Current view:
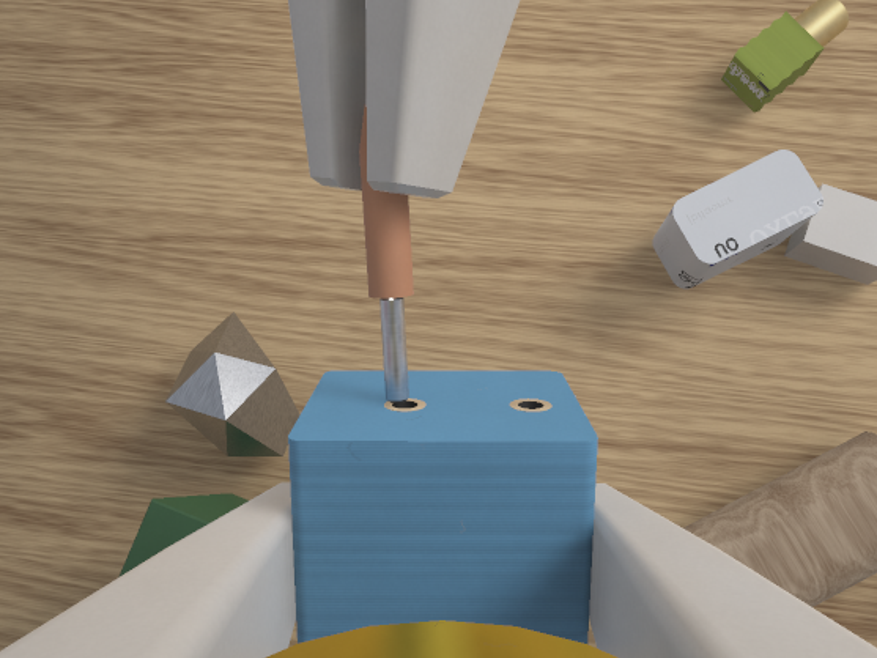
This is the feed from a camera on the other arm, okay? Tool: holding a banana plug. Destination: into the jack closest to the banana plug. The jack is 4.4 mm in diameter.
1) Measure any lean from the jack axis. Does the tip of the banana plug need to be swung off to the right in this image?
No.

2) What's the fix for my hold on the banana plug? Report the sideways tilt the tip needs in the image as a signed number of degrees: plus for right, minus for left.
-3°

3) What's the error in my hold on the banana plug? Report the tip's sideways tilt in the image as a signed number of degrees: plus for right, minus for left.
3°

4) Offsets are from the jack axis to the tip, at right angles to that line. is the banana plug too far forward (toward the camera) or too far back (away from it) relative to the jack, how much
too far back, 1 mm

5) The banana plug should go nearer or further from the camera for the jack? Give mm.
Nearer, 1 mm.

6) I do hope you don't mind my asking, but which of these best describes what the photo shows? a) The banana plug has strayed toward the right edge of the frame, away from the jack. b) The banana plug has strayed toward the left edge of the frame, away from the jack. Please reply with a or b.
b
